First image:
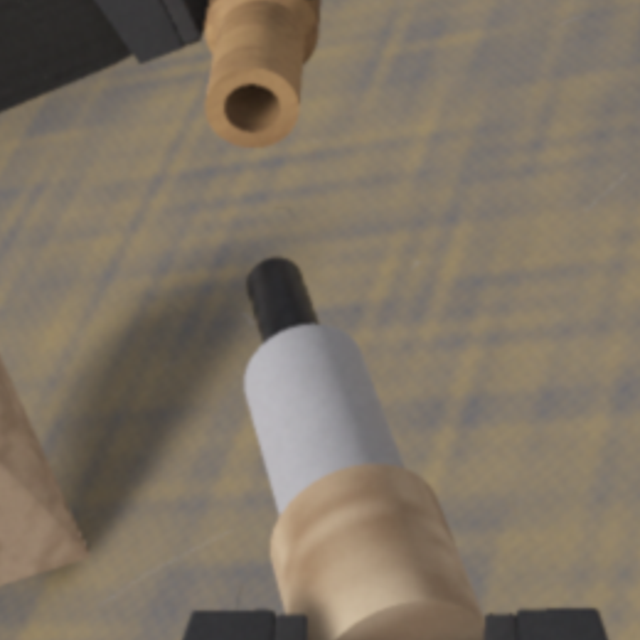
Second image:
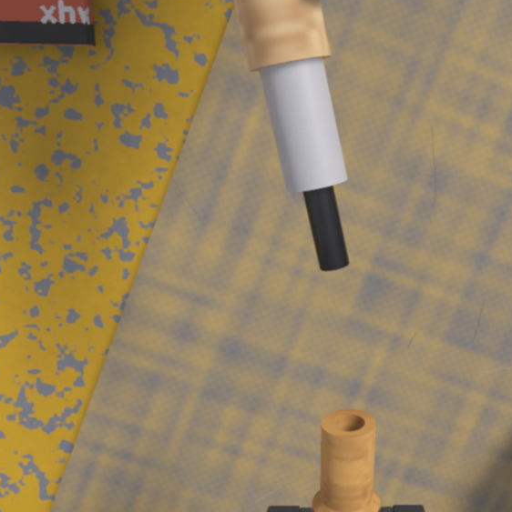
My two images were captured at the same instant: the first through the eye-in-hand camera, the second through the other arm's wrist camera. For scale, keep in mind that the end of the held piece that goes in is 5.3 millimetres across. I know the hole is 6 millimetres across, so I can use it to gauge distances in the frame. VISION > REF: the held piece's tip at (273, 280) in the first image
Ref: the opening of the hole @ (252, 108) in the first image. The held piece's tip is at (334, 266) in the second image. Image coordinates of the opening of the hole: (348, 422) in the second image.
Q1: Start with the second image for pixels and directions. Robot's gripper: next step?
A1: Swing the held piece's tail end 13° to the right and 5° toward the viewer, pivoting on its tip. Move the held piece 3 mm to the right and 3 mm toward the viewer. Then guide it straight in.
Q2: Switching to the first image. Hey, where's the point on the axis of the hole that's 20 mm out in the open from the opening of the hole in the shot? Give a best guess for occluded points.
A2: (238, 214)
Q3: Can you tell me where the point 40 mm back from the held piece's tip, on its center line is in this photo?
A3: (372, 581)
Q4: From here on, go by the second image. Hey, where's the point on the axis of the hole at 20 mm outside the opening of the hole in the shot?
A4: (351, 321)
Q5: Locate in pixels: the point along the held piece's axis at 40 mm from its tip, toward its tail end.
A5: (283, 30)
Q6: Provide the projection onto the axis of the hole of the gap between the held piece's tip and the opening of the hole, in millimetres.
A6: 29 mm
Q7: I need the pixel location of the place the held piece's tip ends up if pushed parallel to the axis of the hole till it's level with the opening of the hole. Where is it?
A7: (332, 415)
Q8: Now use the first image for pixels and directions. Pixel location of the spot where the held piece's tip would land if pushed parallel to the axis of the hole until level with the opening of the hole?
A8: (288, 117)
